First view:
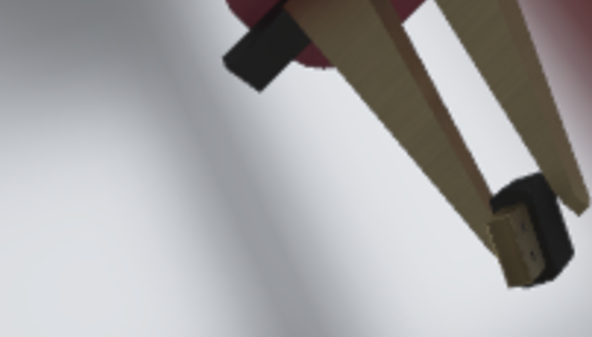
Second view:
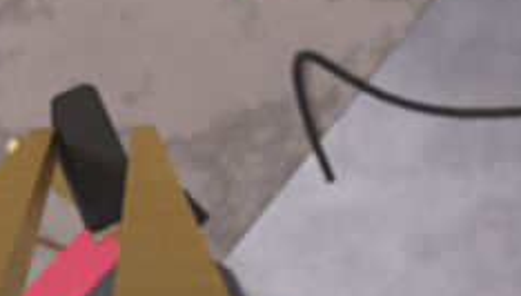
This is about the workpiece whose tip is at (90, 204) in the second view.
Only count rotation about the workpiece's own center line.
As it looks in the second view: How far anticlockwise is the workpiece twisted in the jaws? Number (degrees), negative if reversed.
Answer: 24
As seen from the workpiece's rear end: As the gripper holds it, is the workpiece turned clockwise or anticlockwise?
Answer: anticlockwise
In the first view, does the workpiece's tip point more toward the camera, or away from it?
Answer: toward
